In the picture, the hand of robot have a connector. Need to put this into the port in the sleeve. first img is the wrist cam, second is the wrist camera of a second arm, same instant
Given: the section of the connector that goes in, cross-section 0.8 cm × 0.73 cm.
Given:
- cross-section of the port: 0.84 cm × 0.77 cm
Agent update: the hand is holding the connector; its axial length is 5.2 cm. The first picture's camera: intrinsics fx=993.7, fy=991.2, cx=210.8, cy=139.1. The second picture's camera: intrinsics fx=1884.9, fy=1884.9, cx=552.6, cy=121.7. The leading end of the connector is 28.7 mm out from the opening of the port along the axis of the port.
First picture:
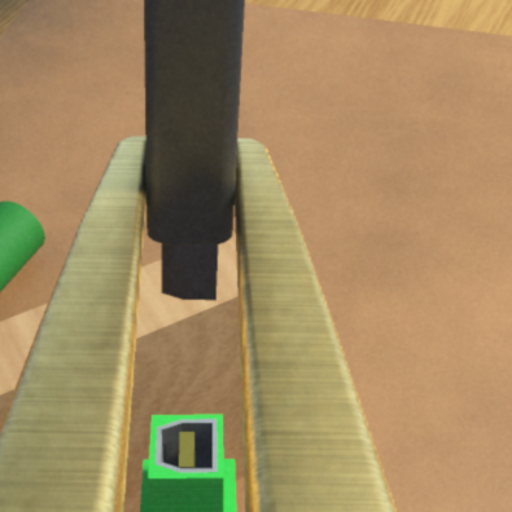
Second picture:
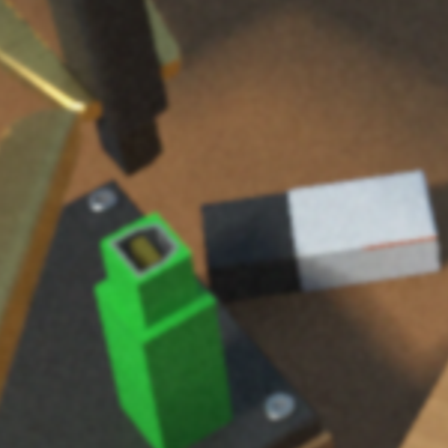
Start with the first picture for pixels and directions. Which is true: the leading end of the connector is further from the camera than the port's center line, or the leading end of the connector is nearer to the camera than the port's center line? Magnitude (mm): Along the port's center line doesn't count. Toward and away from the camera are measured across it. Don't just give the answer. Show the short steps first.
The first picture: tip at [188, 280], port at [186, 445]
The second picture: tip at [134, 153], port at [146, 247]
Let g be the gap along the axis, d the offset away from the first picture's camera, and s the offset to the right in the first picture
s ≈ 1.0 mm
In the first picture it looks 21.4 mm out along the axis: 0.63 g + 0.78 d = 21.4
In the second picture it looks 15.0 mm out along the axis: 0.64 g - 0.7 d - 0.33 s = 15.0
Solving: g = 28.7 mm, d = 4.3 mm
Final answer: further, 4.3 mm
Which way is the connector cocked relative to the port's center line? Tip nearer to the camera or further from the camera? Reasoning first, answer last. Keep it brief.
If it were straight, the connector would be seen about 48° from end-on
It's seen about 47° from end-on
Its tail end leans 48 - 47 = 1° nearer to the camera, so its tip points further from the camera
Final answer: further
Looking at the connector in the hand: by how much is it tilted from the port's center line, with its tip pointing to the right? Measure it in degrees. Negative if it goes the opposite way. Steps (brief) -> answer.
Tip at [188, 280]
30 mm back along its center line: [192, 94]
If it were straight, that would be at [184, 90]
The difference has a component of 8.3 px to the right
At about 8.45 px/mm, that's 8.3 / 8.45 = 1.0 mm
Its tail end leans asin(1.0 / 30) = 2° that way, so its tip points to the left
Final answer: -2
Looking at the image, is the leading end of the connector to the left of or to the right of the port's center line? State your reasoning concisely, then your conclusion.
Tip at [188, 280], port at [186, 445]
Gap along the axis ≈ 28.7 mm
Pushed straight in, it lands at [192, 422]
Its miss has a component of 6.6 px to the right
Scale that way ≈ 6.68 px/mm
Offset = 6.6 / 6.68 = 1.0 mm
Final answer: right
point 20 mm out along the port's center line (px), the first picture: [183, 349]
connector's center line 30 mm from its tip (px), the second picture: [100, 17]
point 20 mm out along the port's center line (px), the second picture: [131, 170]
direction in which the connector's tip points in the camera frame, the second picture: [0.00, 0.67, 0.74]
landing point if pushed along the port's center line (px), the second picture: [155, 265]
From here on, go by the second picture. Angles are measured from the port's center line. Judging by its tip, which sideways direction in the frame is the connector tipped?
Right
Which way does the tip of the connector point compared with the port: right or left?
Right
